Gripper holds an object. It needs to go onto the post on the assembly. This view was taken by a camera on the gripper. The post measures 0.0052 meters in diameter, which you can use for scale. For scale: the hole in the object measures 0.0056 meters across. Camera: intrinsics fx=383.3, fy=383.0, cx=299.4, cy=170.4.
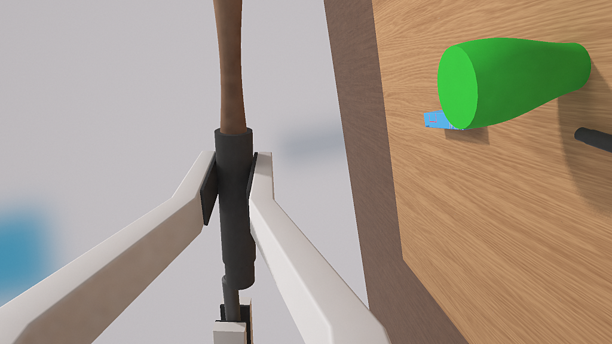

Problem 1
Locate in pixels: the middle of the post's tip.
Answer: (229, 277)
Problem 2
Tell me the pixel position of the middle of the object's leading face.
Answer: (240, 281)
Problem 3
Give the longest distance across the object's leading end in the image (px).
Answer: 29
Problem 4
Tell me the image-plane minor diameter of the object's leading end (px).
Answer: 18
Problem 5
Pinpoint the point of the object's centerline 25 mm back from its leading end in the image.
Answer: (237, 212)
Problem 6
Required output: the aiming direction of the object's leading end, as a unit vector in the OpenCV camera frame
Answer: [-0.02, 0.93, 0.36]
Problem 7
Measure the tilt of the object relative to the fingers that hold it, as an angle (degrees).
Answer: 98
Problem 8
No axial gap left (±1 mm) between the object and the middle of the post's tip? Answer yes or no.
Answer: yes
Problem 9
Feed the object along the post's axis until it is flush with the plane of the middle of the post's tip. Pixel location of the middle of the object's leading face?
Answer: (240, 283)
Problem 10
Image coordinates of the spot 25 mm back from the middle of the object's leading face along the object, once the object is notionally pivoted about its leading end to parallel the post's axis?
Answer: (235, 219)
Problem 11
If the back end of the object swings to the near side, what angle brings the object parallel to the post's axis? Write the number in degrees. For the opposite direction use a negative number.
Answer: 8
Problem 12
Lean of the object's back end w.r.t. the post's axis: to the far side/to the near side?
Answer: far side
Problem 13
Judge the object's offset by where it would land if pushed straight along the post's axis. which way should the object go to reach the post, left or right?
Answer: left
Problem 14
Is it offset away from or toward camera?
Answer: Toward
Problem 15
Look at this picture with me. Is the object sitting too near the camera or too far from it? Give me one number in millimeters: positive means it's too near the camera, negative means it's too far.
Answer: +3.4 mm
